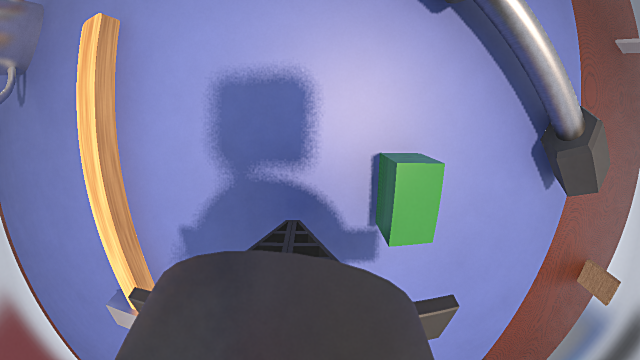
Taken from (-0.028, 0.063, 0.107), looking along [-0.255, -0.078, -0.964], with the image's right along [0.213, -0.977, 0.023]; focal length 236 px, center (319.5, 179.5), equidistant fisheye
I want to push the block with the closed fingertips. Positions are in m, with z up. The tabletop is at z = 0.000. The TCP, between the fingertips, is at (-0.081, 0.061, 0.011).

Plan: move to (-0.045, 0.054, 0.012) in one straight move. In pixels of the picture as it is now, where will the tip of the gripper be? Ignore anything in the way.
(327, 161)

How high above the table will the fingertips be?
0.012 m

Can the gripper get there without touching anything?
Yes.

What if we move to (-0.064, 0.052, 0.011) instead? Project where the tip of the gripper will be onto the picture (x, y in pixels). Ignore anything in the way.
(320, 203)

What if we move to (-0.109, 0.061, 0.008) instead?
(285, 274)

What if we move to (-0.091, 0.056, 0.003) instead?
(301, 243)
